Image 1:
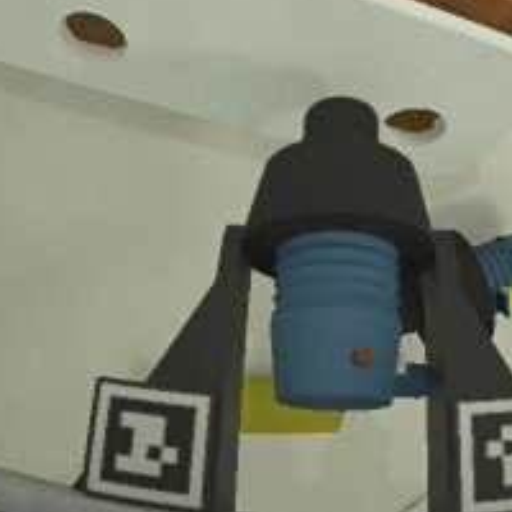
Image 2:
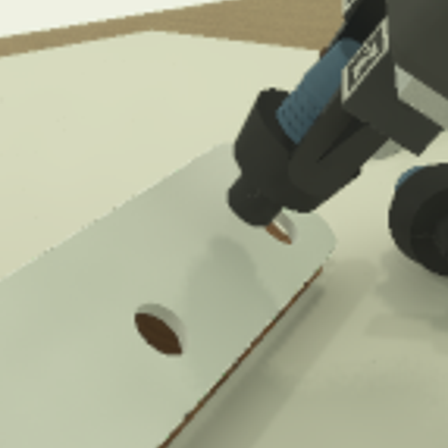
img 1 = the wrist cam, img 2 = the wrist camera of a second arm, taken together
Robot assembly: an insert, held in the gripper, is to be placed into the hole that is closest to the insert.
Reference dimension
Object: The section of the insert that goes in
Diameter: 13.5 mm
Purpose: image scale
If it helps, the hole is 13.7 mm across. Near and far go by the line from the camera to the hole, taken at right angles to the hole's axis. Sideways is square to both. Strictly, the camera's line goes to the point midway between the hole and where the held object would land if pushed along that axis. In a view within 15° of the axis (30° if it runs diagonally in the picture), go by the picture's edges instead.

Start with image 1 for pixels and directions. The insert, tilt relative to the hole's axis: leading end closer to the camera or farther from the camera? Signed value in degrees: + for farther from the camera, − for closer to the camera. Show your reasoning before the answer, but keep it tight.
If it were straight, the insert would be seen about 53° from end-on
It's seen about 53° from end-on
Its back end leans 53 - 53 = 0°
=> 0
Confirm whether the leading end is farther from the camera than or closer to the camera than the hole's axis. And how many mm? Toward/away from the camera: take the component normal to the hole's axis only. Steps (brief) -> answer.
Image 1: leading end at [341, 118], hole at [414, 128]
Image 2: leading end at [247, 208], hole at [278, 224]
Let g be the gap along the axis, d the offset away from image 1's camera, and s the offset to the right in image 1
s ≈ -14.0 mm
In image 1 it looks -2.6 mm out along the axis: 0.82 g + 0.58 d + 0.04 s = -2.6
In image 2 it looks -8.4 mm across the axis (right is positive): 0.92 d - 0.4 s = -8.4
Solving: g = 8.3 mm, d = -15.2 mm
=> Closer, 15.2 mm
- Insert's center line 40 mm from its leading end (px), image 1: [335, 338]
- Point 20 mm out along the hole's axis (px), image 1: [419, 213]
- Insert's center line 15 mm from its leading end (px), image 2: [281, 167]
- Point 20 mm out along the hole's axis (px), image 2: [321, 173]
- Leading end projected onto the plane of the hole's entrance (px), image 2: [229, 230]
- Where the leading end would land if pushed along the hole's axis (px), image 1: [342, 83]
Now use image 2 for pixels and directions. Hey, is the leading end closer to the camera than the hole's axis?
Yes
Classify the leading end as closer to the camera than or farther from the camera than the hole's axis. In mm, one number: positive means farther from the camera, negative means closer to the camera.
-18.7
